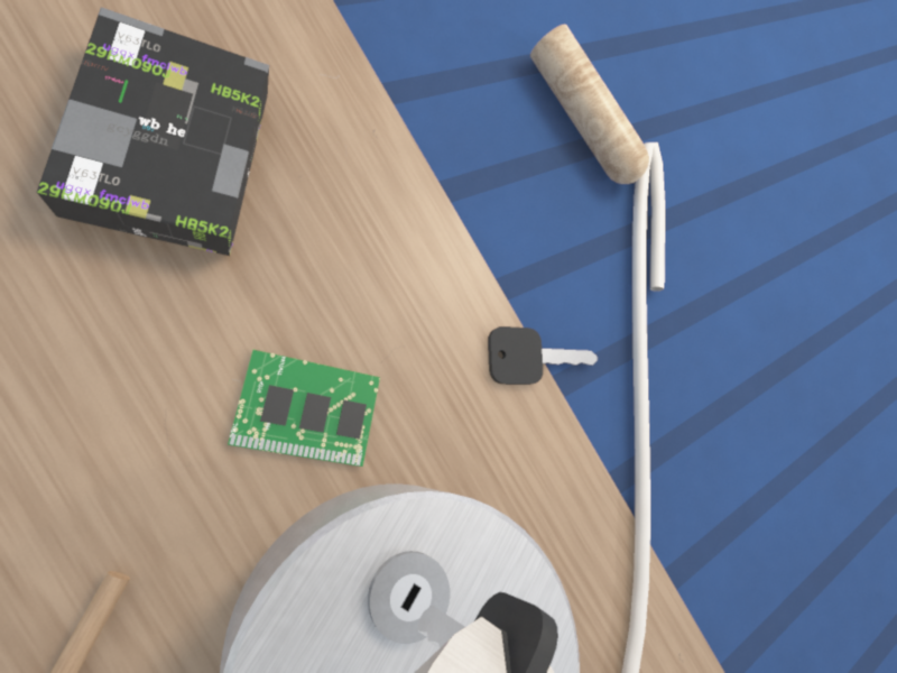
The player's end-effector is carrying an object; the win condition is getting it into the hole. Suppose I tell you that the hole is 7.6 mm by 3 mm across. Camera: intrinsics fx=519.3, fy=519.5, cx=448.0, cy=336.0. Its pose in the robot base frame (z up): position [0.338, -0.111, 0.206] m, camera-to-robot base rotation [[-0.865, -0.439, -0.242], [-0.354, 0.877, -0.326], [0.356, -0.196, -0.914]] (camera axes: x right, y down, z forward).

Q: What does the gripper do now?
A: Swing the object's rear end 4° down in the image, pivoting on its tip. Turn it 2° counterclockwise, as seen from its rear end. Shift the object 3.5 mm right and 1.2 mm down in the image. Then guide it straight in.
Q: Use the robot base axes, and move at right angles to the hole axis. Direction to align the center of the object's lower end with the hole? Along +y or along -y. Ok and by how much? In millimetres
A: -y, 0.2 mm
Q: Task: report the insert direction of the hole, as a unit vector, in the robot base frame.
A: [0.00, 0.00, -1.00]
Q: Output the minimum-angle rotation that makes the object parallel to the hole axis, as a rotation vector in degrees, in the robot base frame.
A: [-3, -3, 0]
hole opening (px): (411, 597)
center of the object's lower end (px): (424, 618)
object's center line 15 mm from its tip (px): (443, 632)
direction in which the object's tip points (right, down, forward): [-0.33, 0.27, 0.90]
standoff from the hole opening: 23.8 mm
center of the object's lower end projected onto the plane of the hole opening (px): (399, 594)
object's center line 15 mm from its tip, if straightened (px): (445, 637)
